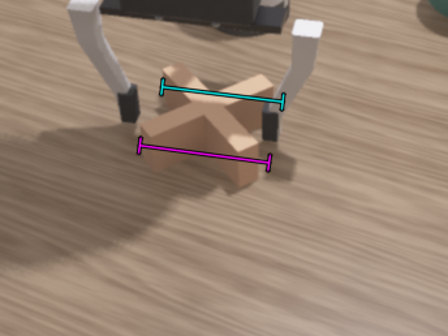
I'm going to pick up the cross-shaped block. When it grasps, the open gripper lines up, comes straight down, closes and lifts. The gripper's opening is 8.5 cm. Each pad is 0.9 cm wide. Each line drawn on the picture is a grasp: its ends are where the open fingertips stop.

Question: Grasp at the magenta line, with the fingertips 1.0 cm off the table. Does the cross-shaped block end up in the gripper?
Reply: Yes
